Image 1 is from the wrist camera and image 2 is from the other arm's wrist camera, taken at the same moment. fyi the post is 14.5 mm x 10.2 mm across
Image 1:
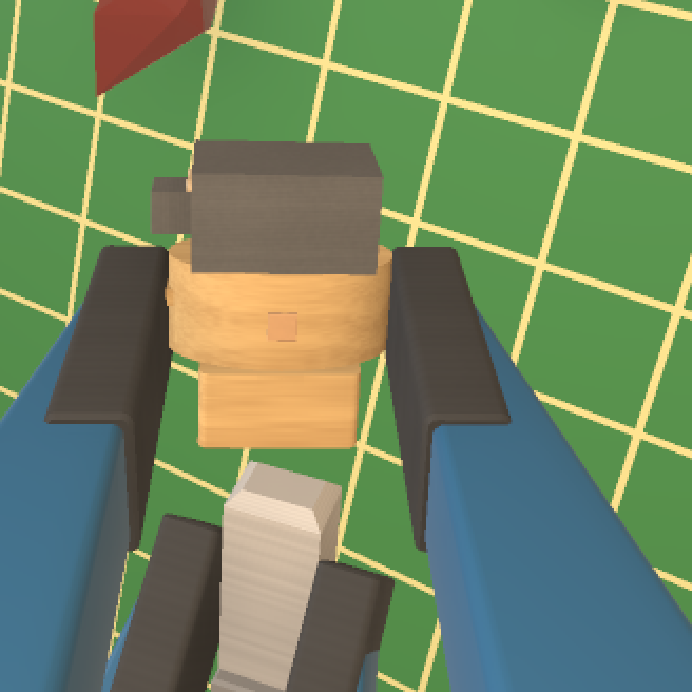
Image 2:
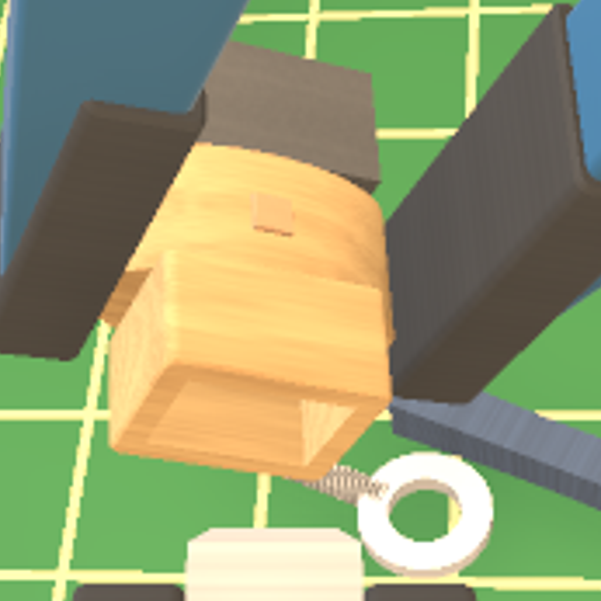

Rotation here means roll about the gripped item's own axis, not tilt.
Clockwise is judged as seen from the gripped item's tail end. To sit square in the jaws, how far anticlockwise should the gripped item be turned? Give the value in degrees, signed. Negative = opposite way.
-3
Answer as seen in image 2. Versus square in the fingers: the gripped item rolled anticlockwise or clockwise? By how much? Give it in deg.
3° clockwise
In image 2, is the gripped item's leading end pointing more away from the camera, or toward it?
toward
